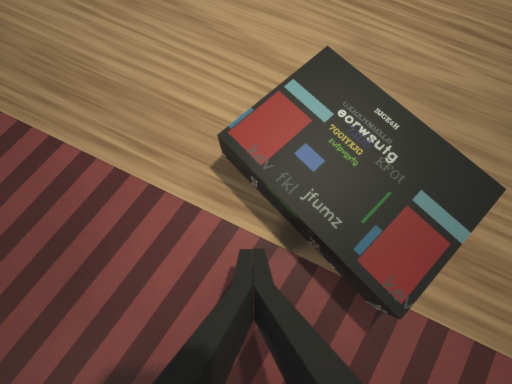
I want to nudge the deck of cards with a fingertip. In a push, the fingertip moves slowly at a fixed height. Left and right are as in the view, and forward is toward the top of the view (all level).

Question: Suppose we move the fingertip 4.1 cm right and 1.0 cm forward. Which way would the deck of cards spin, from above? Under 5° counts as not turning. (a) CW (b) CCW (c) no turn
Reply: b
